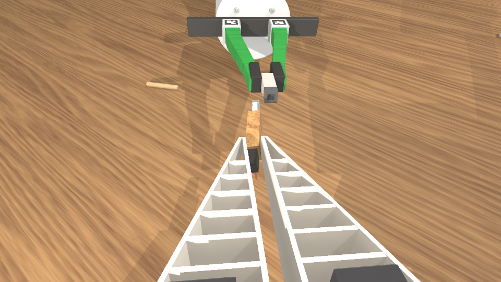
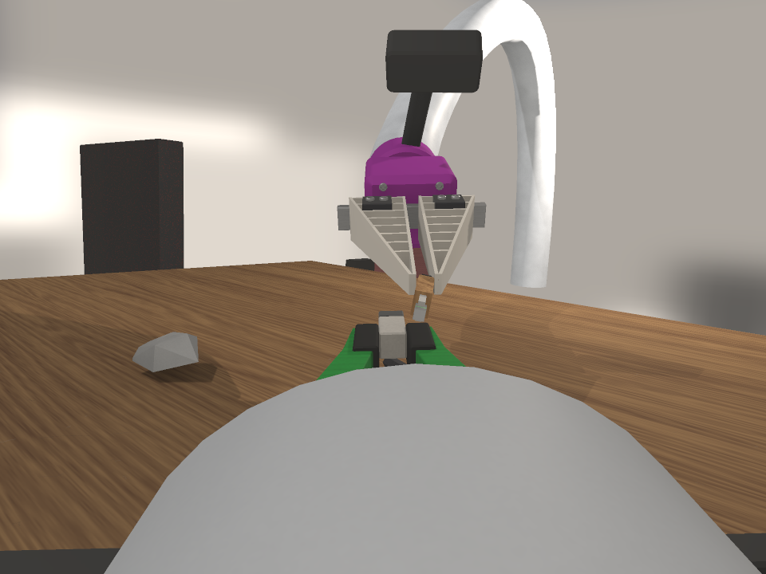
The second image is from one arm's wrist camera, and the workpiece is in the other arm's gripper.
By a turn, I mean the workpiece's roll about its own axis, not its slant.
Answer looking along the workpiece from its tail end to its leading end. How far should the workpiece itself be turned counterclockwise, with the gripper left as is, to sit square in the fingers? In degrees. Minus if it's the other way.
-12
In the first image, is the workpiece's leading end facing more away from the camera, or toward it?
Away
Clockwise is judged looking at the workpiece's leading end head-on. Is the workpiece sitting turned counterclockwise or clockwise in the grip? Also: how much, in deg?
12° clockwise
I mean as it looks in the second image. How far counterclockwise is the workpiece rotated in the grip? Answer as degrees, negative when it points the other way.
-12
